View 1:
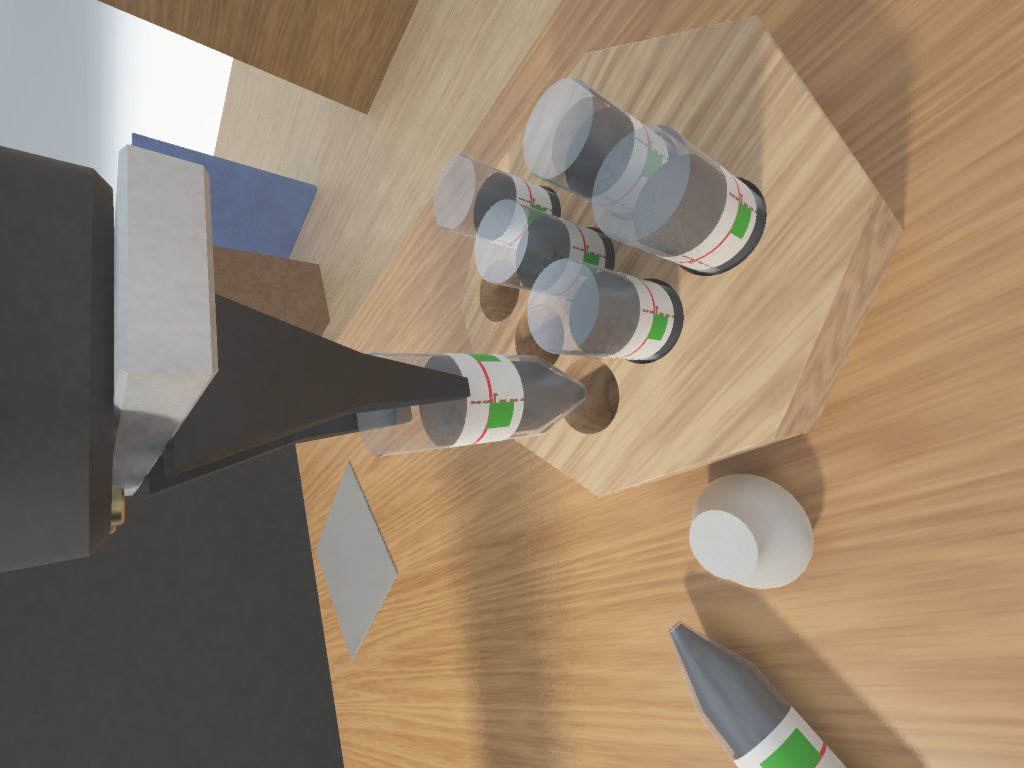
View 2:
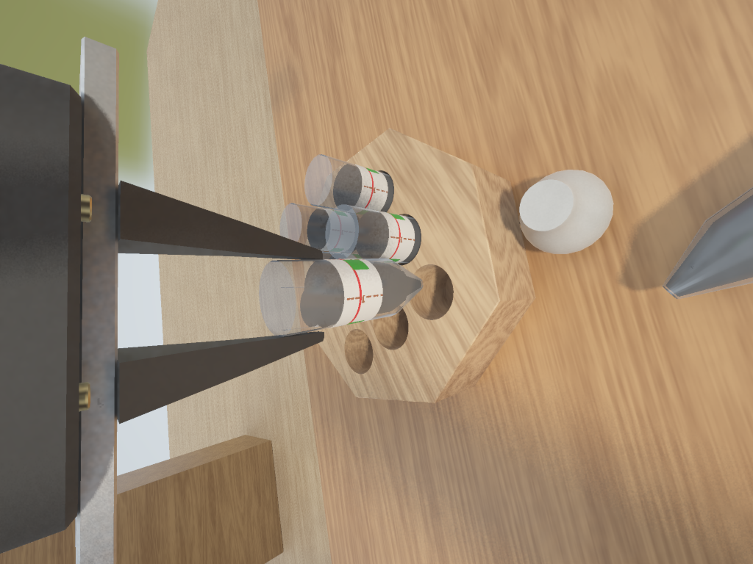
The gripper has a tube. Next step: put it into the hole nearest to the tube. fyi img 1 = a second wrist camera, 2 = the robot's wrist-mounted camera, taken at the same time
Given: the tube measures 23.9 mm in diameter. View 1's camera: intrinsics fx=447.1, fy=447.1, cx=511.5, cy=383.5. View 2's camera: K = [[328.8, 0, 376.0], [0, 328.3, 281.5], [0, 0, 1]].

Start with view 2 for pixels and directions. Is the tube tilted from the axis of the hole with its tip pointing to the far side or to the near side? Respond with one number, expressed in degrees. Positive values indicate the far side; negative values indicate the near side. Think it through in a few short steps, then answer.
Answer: Tip at [418, 284]
50 mm back along its center line: [328, 293]
If it were straight, that would be at [326, 285]
The difference has a component of 1.0 px to the near side
At about 1.63 px/mm, that's 1.0 / 1.63 = 0.6 mm
Its rear end leans asin(0.6 / 50) = 1° that way, so its tip points to the far side
Answer: 1
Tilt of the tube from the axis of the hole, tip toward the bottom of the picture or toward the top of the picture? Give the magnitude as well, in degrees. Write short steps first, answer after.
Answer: Tip at [418, 284]
50 mm back along its center line: [328, 293]
If it were straight, that would be at [326, 285]
The difference has a component of 8.1 px toward the bottom of the picture
At about 2.84 px/mm, that's 8.1 / 2.84 = 2.9 mm
Its rear end leans asin(2.9 / 50) = 3° that way, so its tip points toward the top of the picture
Answer: Up, 3°
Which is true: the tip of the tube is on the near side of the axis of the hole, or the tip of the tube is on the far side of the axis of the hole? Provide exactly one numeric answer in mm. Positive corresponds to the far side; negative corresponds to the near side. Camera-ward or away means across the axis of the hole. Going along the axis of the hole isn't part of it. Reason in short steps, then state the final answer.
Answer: View 2: tip at [418, 284], hole at [429, 292]
View 1: tip at [580, 392], hole at [586, 396]
Let g be the gap along the axis, d the offset away from view 2's camera, and s the offset downward in view 2
s ≈ -3.9 mm
In view 2 it looks 5.1 mm out along the axis: 0.61 g + 0.79 d + 0.02 s = 5.1
In view 1 it looks -1.1 mm across the axis (down is positive): -0.98 d + 0.22 s = -1.1
Solving: g = 8.2 mm, d = 0.2 mm
Answer: 0.2
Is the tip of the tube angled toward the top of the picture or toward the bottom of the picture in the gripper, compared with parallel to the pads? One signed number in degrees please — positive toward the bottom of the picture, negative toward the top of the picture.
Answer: -4
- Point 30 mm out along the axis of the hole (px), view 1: [524, 397]
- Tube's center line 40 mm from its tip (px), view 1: [480, 398]
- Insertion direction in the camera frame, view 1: [0.74, 0.00, 0.67]
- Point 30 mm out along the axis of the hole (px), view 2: [384, 294]
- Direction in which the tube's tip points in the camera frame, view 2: [0.72, -0.06, 0.69]
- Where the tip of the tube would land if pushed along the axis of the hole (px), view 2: [429, 283]
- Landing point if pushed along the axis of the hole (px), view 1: [595, 392]
